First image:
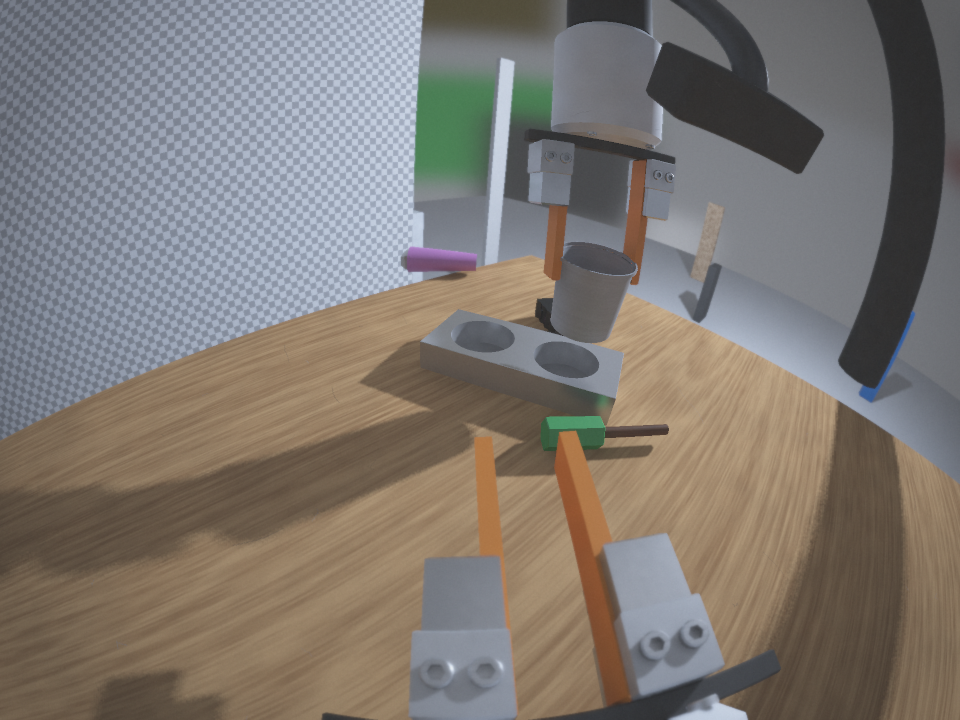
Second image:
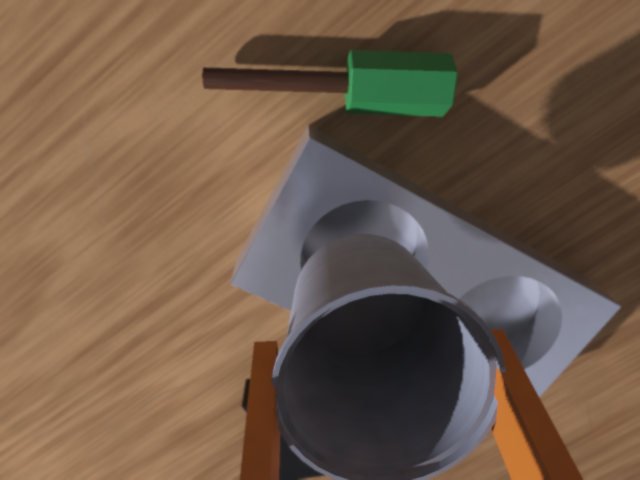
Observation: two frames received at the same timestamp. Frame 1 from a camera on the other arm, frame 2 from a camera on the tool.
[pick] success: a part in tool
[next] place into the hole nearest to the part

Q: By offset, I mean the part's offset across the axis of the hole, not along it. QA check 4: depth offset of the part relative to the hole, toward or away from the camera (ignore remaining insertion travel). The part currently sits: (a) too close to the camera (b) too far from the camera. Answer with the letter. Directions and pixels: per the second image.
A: a

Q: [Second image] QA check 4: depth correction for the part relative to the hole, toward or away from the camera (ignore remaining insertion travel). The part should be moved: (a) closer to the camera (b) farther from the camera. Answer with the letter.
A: b

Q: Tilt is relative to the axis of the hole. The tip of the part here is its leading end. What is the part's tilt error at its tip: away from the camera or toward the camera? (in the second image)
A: The tip is off by 5° away from the camera.

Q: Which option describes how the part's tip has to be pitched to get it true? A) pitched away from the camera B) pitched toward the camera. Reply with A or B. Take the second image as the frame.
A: B

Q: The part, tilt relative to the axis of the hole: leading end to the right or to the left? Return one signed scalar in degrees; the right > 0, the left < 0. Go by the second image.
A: -2

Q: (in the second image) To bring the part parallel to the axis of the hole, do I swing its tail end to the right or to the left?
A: Left

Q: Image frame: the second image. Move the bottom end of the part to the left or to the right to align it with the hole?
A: Right

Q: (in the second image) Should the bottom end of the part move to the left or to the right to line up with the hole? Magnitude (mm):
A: 3.9 mm right
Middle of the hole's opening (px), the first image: (566, 358)
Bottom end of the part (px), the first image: (580, 324)
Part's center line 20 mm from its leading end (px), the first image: (588, 296)
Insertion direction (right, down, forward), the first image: [-0.07, 0.84, 0.54]
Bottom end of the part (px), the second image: (361, 297)
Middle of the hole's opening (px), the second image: (364, 261)
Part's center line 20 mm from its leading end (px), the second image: (370, 330)
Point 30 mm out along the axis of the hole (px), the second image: (377, 308)
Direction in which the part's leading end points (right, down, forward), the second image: [-0.04, -0.31, 0.95]
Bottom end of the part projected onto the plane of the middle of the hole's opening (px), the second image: (352, 258)
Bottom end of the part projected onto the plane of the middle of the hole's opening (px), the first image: (573, 359)

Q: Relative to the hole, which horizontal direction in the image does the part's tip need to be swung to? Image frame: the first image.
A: Right

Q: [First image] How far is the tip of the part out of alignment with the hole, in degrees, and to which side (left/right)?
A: 2 degrees, left
